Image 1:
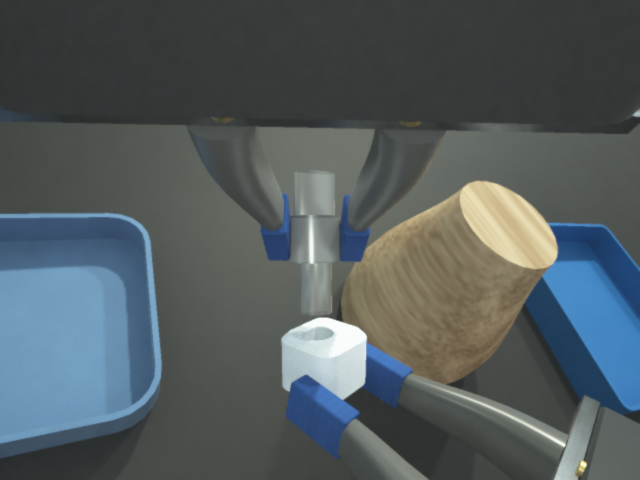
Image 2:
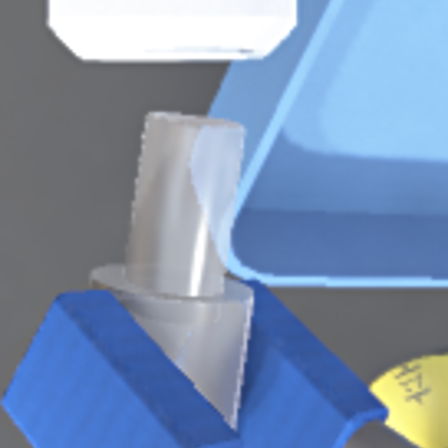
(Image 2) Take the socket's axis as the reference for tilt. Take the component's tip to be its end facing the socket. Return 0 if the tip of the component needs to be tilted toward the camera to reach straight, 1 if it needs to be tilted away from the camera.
1
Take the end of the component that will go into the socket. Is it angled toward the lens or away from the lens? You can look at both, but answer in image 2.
Toward the lens
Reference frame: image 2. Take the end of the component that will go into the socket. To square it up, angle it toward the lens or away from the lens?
Away from the lens
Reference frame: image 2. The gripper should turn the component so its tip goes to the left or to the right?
So the tip goes to the left.
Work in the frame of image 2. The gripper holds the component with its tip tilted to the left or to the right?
The tip is tilted to the right.
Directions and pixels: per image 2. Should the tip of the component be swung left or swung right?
It should be swung left.
